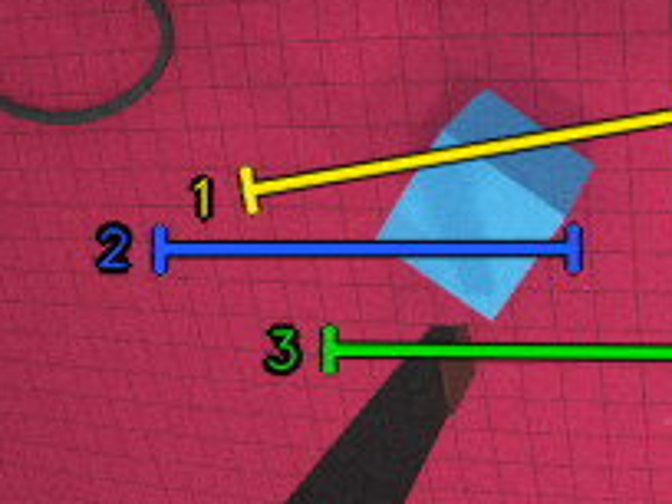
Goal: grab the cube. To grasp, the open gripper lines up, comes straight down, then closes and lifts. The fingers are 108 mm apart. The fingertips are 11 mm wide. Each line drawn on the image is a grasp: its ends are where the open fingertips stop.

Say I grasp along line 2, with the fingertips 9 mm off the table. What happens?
A finger catches its edge, and pushes it aside.
